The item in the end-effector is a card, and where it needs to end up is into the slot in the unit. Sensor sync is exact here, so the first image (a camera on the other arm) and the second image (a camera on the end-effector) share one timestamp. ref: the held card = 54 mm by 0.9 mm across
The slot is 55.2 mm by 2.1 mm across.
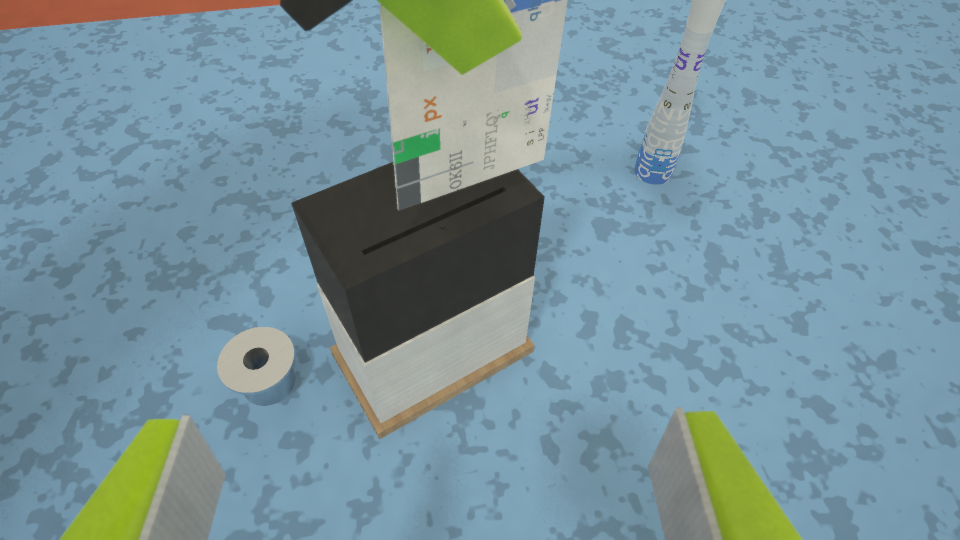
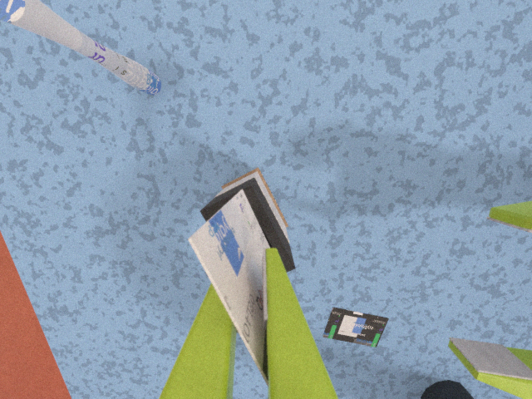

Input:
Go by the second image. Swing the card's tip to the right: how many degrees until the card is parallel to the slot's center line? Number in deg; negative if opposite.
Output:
-3
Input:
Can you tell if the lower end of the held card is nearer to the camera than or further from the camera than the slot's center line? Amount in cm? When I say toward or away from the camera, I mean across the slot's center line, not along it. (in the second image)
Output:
1.25 cm nearer
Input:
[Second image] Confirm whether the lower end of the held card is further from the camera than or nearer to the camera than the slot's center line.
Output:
Nearer
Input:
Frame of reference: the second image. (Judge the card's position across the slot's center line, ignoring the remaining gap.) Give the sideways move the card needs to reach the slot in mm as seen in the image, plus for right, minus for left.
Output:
+4.4 mm
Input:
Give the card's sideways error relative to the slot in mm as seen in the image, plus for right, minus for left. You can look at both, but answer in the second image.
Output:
-4.4 mm
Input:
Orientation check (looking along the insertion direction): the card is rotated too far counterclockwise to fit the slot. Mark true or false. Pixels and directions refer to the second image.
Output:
False
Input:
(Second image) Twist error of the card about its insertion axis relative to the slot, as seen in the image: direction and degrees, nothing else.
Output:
clockwise 3°
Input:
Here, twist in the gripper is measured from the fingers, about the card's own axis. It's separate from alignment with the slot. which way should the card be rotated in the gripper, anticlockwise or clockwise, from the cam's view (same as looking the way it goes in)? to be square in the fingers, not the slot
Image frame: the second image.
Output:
clockwise
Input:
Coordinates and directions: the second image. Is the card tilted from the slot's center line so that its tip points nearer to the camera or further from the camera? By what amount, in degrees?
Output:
1° further
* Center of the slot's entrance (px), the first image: (437, 219)
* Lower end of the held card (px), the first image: (474, 183)
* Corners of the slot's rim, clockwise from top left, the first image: (362, 250), (502, 187), (506, 190), (364, 254)
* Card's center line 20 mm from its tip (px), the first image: (476, 133)
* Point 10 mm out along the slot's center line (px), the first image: (435, 198)
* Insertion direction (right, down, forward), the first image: [-0.01, 0.61, 0.79]
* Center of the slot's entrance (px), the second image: (264, 234)
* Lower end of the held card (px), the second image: (258, 224)
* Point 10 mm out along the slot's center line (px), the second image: (263, 240)
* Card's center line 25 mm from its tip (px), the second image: (254, 238)
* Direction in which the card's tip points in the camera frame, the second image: [0.05, -0.20, 0.98]
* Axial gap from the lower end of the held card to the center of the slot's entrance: 1.21 cm
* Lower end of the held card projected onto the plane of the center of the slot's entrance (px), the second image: (259, 219)
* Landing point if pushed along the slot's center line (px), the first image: (473, 209)
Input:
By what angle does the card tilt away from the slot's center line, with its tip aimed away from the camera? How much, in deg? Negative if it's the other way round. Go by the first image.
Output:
-3
